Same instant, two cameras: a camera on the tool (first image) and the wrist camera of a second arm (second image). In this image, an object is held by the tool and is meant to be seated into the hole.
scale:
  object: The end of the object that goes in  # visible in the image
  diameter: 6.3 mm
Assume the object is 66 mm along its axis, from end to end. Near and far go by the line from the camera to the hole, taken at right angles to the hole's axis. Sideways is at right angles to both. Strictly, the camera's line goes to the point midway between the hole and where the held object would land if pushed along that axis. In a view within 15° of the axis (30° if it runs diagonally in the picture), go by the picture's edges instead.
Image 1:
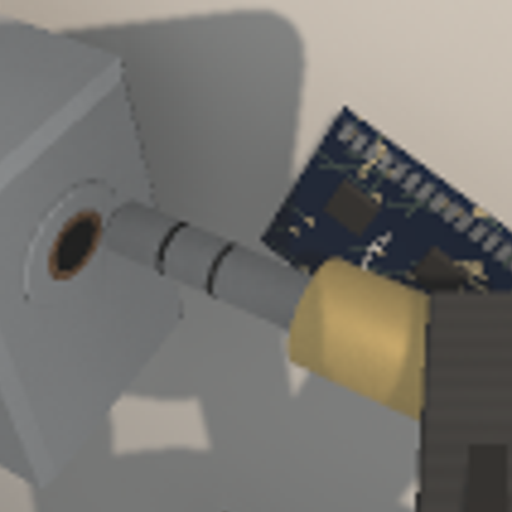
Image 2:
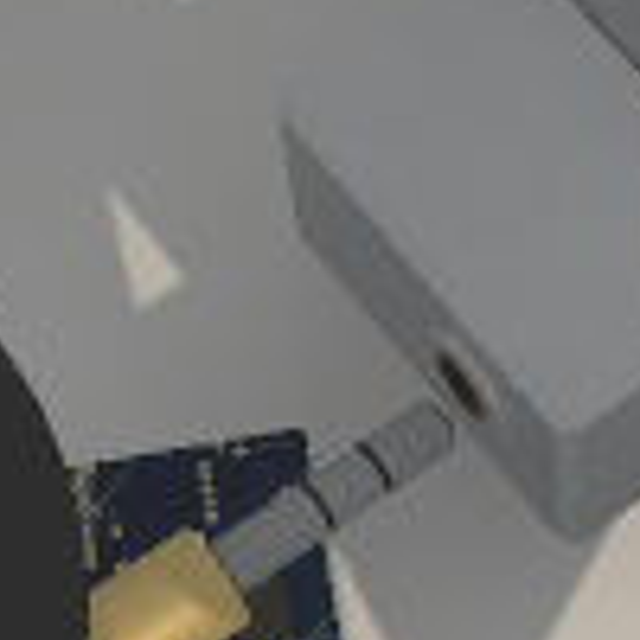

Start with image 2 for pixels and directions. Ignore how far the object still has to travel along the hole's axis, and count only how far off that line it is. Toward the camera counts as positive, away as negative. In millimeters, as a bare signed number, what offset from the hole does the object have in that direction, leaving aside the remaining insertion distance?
-4
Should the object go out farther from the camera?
No
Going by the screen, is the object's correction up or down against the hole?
The correction is up on the screen.
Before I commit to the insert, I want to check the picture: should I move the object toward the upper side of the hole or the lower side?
Move it toward the upper side in the picture.
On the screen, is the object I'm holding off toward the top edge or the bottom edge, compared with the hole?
bottom
